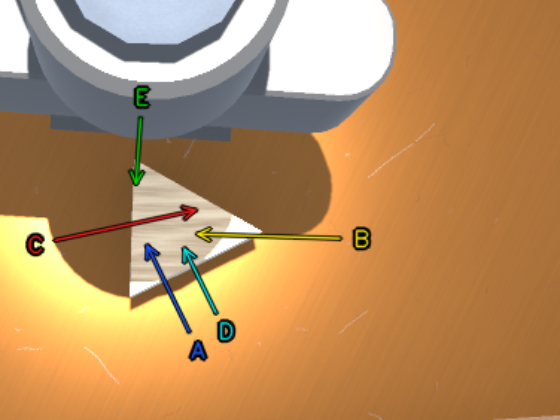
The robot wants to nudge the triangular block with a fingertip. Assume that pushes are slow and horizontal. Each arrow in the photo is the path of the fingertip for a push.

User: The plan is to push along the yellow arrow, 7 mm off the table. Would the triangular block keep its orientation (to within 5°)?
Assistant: Yes
